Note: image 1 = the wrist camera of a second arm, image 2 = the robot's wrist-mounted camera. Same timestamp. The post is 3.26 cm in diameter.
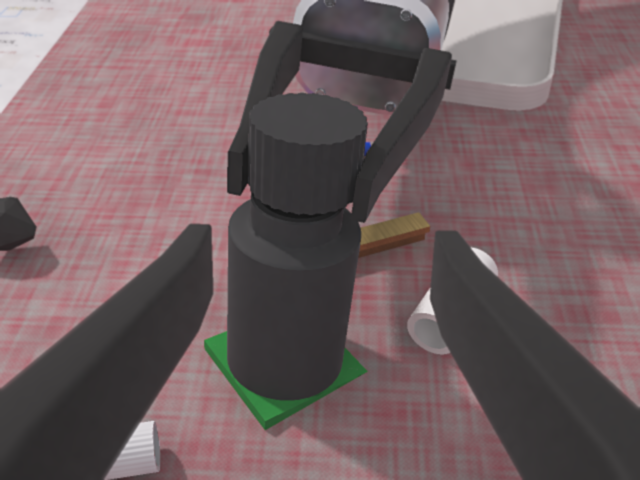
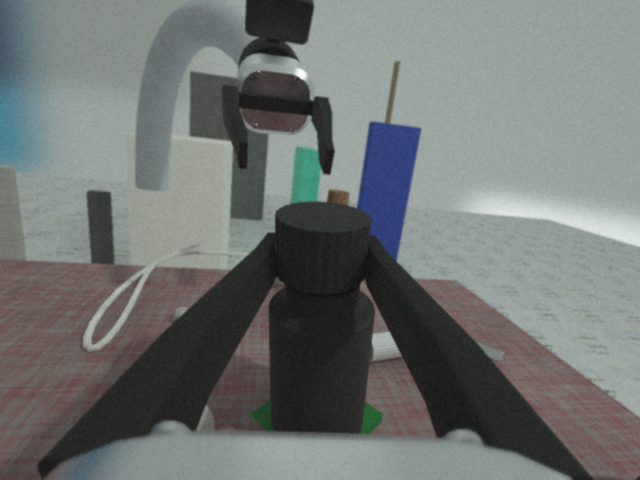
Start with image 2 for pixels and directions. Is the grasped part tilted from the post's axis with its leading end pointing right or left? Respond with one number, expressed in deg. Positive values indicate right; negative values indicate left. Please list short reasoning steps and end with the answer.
Leading end at (319, 270)
20 mm back along its center line: (322, 227)
If it were straight, that would be at (321, 226)
The difference has a component of 1.2 px right
At about 2.46 px/mm, that's 1.2 / 2.46 = 0.5 mm
Its rear end leans asin(0.5 / 20) = 1° that way, so its leading end points left
Final answer: -1
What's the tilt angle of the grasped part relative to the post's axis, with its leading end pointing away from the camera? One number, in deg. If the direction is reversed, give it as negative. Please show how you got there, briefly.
If it were straight, the grasped part would be seen about 64° from end-on
It's seen about 63° from end-on
Its rear end leans 64 - 63 = 1° towards the camera, so its leading end points away from the camera
Final answer: 1
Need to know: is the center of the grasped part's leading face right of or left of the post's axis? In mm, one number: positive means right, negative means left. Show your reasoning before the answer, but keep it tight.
Leading end at (319, 270), post at (323, 278)
Gap along the axis ≈ 4.4 mm
Pushed straight on, it lands at (319, 279)
Its miss has a component of 3.6 px left
Scale that way ≈ 2.3 px/mm
Offset = 3.6 / 2.3 = 1.6 mm
Final answer: -1.6
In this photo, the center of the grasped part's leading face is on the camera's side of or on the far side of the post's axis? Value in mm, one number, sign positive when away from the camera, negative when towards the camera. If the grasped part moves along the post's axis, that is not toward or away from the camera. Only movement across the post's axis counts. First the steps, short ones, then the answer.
Image 2: leading end at (319, 270), post at (323, 278)
Image 1: leading end at (304, 184), post at (297, 196)
Let g be the gap along the axis, d the offset away from image 2's camera, and s the offset to the right in image 2
s ≈ -1.6 mm
In image 2 it looks 3.1 mm out along the axis: 0.89 g + 0.46 d = 3.1
In image 1 it looks 4.4 mm out along the axis: 0.84 g - 0.54 d + 0.12 s = 4.4
Solving: g = 4.4 mm, d = -1.7 mm
Final answer: -1.7
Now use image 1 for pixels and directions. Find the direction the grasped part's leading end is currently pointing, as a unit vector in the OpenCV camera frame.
[-0.07, 0.81, 0.58]
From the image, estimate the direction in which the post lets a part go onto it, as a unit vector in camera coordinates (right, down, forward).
[-0.09, 0.80, 0.60]
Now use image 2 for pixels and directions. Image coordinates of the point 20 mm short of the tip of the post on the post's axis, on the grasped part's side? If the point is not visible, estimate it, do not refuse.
(325, 235)
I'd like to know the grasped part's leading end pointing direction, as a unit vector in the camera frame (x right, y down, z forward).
[-0.06, 0.92, 0.38]
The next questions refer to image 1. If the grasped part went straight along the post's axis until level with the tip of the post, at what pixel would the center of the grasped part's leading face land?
(303, 194)
